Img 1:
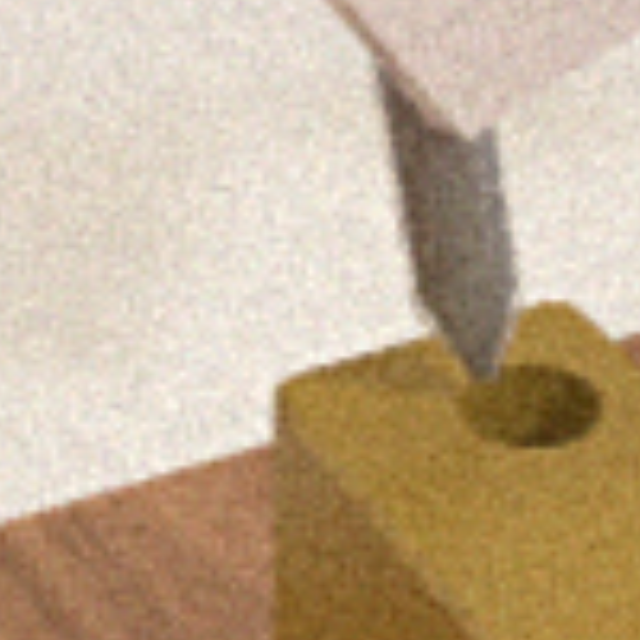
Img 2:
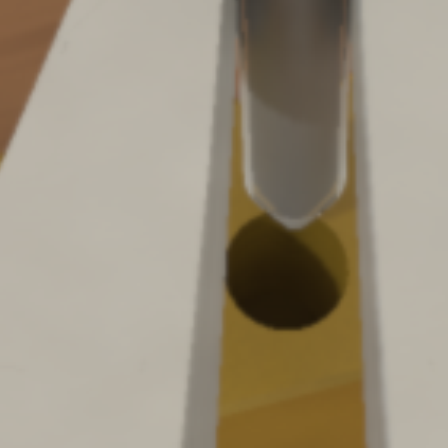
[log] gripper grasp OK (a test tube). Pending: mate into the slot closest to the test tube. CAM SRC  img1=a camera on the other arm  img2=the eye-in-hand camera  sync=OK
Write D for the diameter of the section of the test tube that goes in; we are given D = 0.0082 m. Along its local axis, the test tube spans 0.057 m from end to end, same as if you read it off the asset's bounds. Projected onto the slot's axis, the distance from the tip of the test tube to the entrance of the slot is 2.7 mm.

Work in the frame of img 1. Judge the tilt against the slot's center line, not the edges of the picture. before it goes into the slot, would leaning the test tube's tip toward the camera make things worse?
no

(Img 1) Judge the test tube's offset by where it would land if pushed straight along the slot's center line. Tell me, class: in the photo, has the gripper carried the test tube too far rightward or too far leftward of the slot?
It has carried it too far leftward.

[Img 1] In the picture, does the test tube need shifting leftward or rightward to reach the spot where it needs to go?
It needs shifting rightward.

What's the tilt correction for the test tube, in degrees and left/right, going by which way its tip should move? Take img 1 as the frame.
9° left

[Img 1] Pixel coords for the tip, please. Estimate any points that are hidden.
(482, 375)

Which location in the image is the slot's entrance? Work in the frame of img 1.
(531, 405)

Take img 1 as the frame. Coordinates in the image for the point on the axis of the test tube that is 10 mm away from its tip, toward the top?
(464, 265)

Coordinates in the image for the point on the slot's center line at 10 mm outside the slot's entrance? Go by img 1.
(539, 286)

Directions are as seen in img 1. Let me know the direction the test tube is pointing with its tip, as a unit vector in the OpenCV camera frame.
[0.18, 0.63, 0.76]

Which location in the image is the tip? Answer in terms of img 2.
(295, 218)

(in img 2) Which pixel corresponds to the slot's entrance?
(286, 269)

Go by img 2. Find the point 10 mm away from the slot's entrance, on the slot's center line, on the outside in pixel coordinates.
(293, 233)

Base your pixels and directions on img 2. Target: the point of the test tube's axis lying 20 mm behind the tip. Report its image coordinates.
(294, 90)

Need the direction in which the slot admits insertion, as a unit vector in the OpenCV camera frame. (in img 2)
[-0.07, 0.43, 0.90]

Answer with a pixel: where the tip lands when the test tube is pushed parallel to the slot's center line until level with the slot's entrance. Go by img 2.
(293, 228)

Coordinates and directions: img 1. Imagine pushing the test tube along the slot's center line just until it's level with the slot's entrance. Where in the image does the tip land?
(480, 406)

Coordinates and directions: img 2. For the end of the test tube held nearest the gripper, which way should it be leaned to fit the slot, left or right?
right
